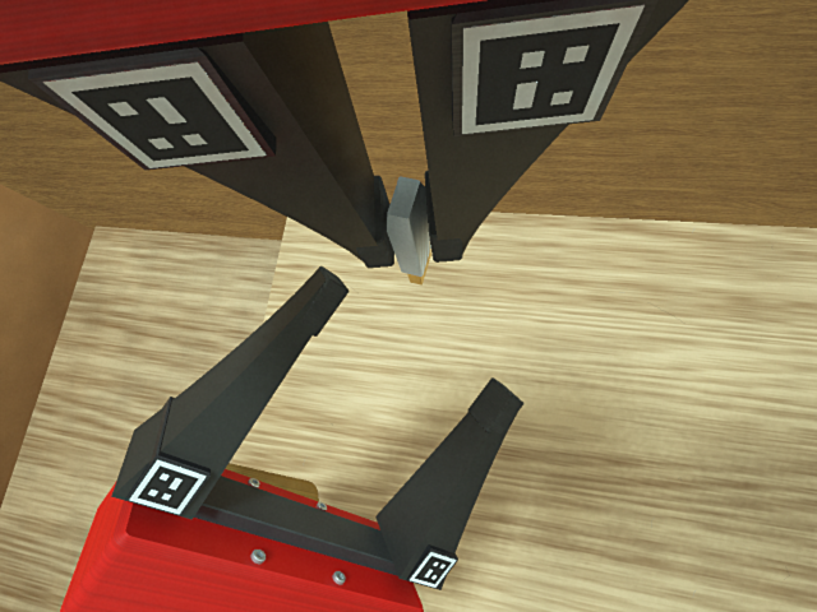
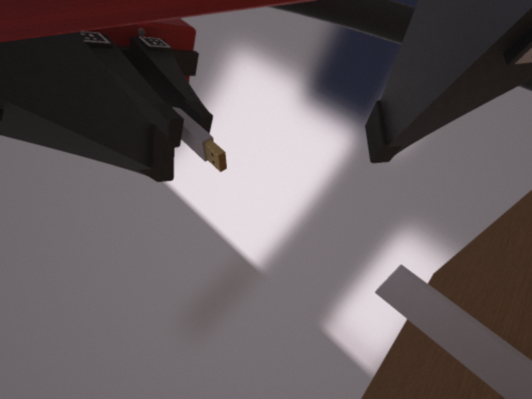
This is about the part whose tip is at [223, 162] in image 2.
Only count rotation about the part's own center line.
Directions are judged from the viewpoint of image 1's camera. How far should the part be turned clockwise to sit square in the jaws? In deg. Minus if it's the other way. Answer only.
-19

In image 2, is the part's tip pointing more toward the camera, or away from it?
Toward

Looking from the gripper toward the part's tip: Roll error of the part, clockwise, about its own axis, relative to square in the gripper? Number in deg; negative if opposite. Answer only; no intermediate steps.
+19
